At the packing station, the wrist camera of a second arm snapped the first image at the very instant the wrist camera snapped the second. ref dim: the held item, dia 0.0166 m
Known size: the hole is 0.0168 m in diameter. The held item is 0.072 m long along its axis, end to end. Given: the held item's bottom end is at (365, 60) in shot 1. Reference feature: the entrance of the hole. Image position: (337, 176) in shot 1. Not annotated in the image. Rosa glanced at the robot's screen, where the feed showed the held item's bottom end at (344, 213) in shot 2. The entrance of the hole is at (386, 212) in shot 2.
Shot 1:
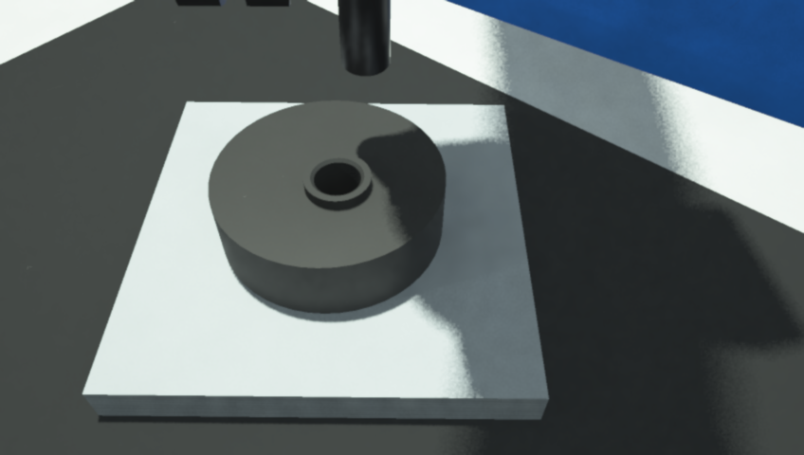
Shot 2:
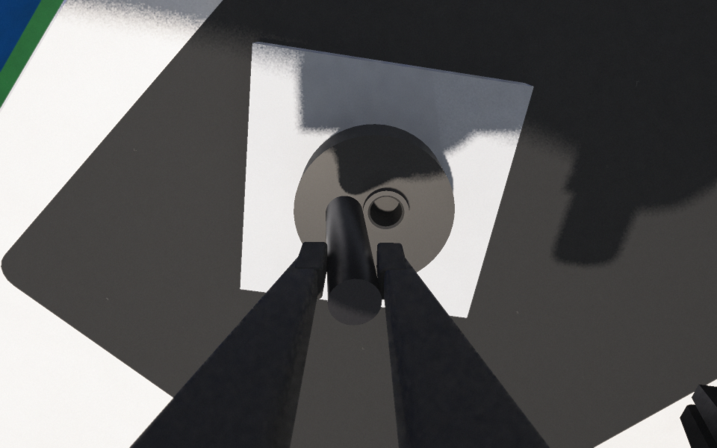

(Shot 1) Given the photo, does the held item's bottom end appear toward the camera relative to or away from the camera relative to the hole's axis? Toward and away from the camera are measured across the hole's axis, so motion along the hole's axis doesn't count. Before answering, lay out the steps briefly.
Shot 1: leading end at (365, 60), hole at (337, 176)
Shot 2: leading end at (344, 213), hole at (386, 212)
Let g be the gap along the axis, d the offset away from shot 1's camera, and s the offset to the right in shot 1
s ≈ 12.4 mm
In shot 1 it looks 38.1 mm out along the axis: 0.72 g + 0.7 d - 0.03 s = 38.1
In shot 2 it looks -18.5 mm across the axis (right is positive): -0.98 d + 0.18 s = -18.5
Solving: g = 32.9 mm, d = 21.2 mm
Answer: away

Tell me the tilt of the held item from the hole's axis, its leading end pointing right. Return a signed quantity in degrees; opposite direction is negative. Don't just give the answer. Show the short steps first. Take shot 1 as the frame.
Leading end at (365, 60)
20 mm back along its center line: (364, 8)
If it were straight, that would be at (363, 5)
The difference has a component of 0.6 px right
At about 3.2 px/mm, that's 0.6 / 3.2 = 0.2 mm
Its back end leans asin(0.2 / 20) = 1° that way, so its leading end points left
Answer: -1

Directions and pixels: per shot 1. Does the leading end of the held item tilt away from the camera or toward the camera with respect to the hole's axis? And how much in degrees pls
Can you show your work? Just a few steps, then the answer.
If it were straight, the held item would be seen about 56° from end-on
It's seen about 51° from end-on
Its back end leans 56 - 51 = 5° toward the camera, so its leading end points away from the camera
Answer: away, 5°

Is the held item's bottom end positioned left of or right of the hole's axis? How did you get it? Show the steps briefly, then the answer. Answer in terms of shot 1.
Leading end at (365, 60), hole at (337, 176)
Gap along the axis ≈ 33.0 mm
Pushed straight in, it lands at (368, 135)
Its miss has a component of 34.1 px right
Scale that way ≈ 2.75 px/mm
Offset = 34.1 / 2.75 = 12.4 mm
Answer: right
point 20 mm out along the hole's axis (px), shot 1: (333, 132)
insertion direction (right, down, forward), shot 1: [-0.01, 0.66, 0.75]
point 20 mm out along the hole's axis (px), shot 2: (388, 228)
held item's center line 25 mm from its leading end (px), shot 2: (347, 237)
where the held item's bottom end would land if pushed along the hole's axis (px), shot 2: (346, 188)

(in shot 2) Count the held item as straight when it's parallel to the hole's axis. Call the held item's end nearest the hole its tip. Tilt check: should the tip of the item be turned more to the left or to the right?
right
